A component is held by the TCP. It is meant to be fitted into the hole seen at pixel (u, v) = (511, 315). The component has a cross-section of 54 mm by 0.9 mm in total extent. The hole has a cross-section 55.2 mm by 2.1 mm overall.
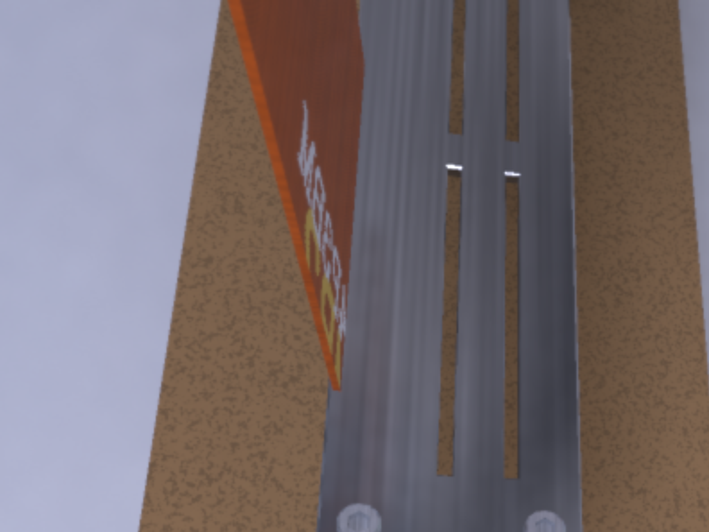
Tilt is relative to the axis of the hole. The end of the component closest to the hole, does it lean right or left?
It leans right.
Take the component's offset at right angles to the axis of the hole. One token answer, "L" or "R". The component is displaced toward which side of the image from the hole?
L
